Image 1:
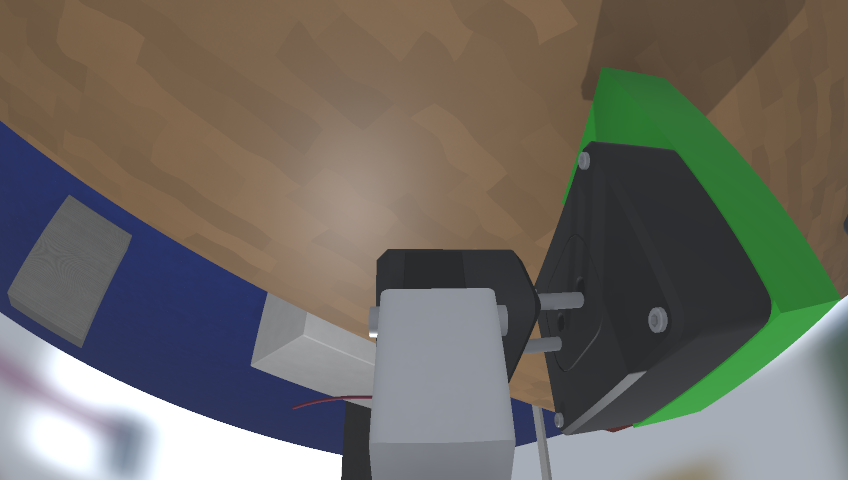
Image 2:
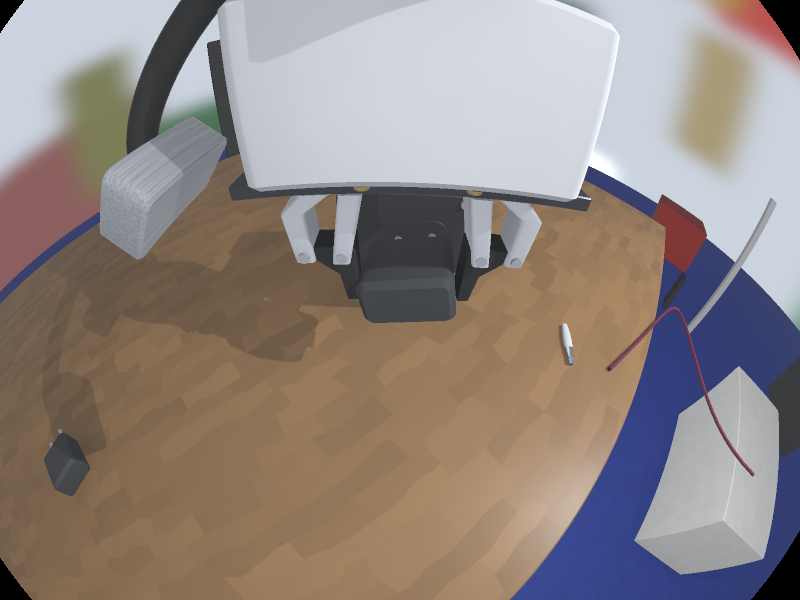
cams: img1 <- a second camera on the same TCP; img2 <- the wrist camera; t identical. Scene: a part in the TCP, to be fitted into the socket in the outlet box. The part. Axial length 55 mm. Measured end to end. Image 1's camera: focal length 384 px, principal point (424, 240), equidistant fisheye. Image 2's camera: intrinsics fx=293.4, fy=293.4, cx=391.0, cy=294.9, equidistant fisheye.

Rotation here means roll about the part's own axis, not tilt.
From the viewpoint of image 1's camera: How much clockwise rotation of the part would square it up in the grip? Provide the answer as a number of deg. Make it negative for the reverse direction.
+11
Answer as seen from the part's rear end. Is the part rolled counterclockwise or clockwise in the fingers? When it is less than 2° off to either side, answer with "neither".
counterclockwise
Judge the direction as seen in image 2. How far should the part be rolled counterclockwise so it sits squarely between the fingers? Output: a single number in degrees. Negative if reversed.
-11
